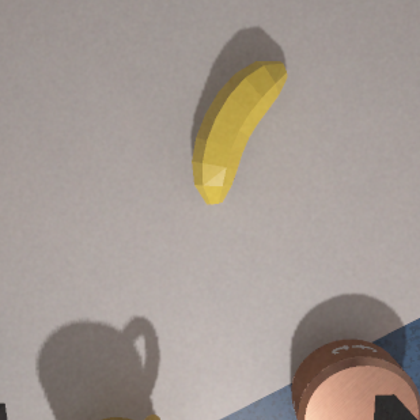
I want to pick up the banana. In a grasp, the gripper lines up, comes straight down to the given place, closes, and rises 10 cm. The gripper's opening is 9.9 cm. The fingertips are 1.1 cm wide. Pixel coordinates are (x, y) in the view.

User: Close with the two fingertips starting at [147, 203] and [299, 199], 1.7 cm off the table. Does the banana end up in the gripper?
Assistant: No
